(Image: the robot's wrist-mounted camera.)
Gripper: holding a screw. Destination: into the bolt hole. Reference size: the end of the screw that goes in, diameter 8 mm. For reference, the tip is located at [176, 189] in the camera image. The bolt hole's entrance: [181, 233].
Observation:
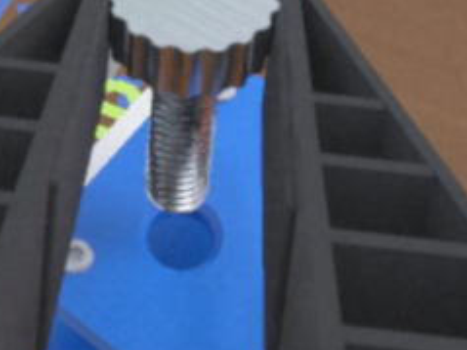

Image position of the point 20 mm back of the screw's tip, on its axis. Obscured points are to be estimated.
[185, 75]
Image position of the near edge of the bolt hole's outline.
[177, 266]
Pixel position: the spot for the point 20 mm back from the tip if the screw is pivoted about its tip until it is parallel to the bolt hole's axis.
[186, 94]
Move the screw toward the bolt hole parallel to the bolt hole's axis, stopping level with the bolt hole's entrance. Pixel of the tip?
[173, 218]
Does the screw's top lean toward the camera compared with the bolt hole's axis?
no
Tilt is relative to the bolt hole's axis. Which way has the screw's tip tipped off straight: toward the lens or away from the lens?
Toward the lens, by 8°.
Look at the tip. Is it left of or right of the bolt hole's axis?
left
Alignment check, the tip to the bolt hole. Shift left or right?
right
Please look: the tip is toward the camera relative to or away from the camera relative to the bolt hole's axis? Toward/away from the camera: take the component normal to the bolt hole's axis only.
away
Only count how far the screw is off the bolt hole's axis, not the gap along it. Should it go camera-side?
Yes.
